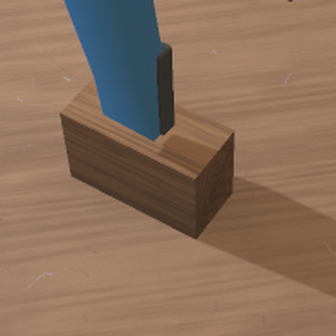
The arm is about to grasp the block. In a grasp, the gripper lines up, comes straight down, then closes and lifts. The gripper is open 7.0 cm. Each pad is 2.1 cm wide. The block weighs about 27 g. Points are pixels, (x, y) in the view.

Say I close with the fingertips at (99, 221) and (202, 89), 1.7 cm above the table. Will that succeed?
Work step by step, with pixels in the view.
Way in: clear.
The fingers overlap it by 1.7 cm from their tips.
Width at the pads: 2.4 cm
Once gripped, the pads press on it head-on.
Weight: about 27 g
Center of mass: (148, 154), 0.1 cm horizontally from the middle of where it's gripped
The pads can hold that.
Answer: Yes
